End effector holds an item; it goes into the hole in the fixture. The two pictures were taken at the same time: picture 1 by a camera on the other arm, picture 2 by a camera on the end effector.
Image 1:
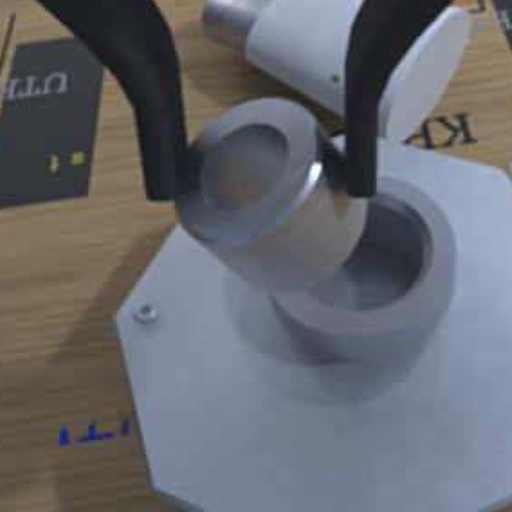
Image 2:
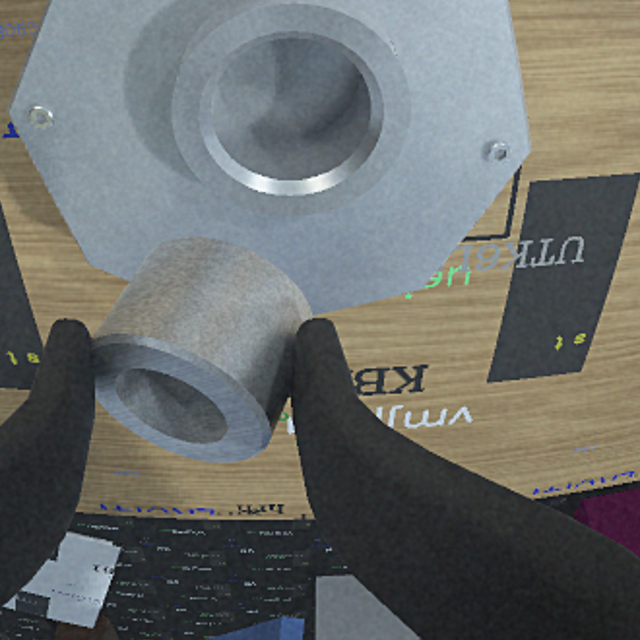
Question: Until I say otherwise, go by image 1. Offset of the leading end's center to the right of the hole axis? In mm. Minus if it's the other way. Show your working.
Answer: Leading end at (295, 220), hole at (358, 248)
Gap along the axis ≈ 30.9 mm
Pushed straight in, it lands at (314, 314)
Its miss has a component of 54.0 px left
Scale that way ≈ 4.85 px/mm
Offset = 54.0 / 4.85 = 11.1 mm
=> -11.1

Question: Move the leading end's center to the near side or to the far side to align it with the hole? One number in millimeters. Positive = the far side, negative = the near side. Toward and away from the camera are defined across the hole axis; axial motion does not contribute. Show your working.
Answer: Image 1: leading end at (295, 220), hole at (358, 248)
Image 2: leading end at (224, 306), hole at (291, 118)
Let g be the gap along the axis, d the offset away from image 1's camera, and s the offset to the right in image 1
s ≈ -11.1 mm
In image 1 it looks 6.3 mm out along the axis: 0.58 g + 0.81 d + 0.04 s = 6.3
In image 2 it looks 26.8 mm out along the axis: 0.47 g - 0.88 d + 0.01 s = 26.8
Solving: g = 31.1 mm, d = -14.0 mm
=> 14.0

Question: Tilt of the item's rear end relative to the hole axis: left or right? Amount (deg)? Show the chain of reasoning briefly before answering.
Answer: Leading end at (295, 220)
10 mm back along its center line: (269, 192)
If it were straight, that would be at (288, 183)
The difference has a component of 19.8 px left
At about 6.0 px/mm, that's 19.8 / 6.0 = 3.3 mm
Its rear end leans asin(3.3 / 10) = 19° that way, so its leading end points right
=> 19° left

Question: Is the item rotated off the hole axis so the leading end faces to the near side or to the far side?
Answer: Far side
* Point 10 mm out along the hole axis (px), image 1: (355, 219)
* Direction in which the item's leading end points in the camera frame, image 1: [0.38, 0.58, 0.73]
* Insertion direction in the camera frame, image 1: [0.07, 0.72, 0.69]
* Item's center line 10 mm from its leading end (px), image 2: (197, 357)
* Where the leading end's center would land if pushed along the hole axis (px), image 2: (234, 189)

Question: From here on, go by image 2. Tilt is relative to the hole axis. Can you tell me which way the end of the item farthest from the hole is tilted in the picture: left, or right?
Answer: Left
